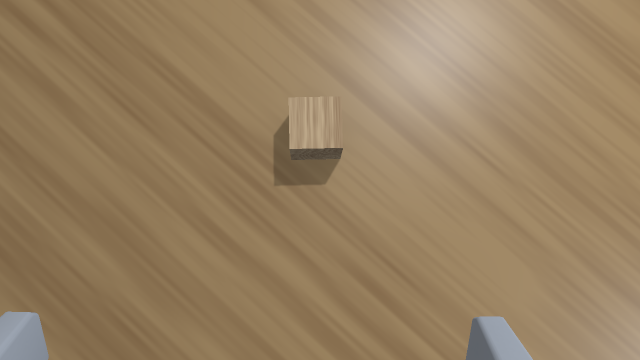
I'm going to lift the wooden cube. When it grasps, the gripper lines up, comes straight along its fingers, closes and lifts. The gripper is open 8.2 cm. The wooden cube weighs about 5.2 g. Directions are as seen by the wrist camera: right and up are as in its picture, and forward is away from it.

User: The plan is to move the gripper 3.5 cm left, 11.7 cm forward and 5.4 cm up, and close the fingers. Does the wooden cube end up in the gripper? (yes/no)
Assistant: no
